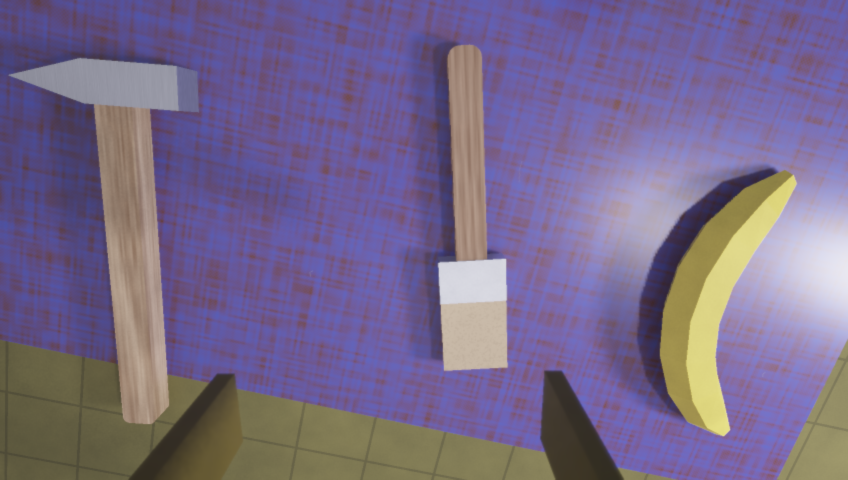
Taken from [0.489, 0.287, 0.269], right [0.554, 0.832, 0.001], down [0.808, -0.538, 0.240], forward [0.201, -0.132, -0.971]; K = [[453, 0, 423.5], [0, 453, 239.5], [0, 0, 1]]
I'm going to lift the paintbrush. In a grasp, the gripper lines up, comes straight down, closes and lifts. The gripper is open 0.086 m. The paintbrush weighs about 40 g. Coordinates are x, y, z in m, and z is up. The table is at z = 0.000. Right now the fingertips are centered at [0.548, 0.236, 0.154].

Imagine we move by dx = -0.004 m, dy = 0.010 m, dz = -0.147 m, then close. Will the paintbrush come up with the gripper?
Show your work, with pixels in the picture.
Open fingertips: [345, 245] and [489, 243]
Their height above the table: 0.007 m
Way in: a finger hits the paintbrush at [492, 262].
Answer: No
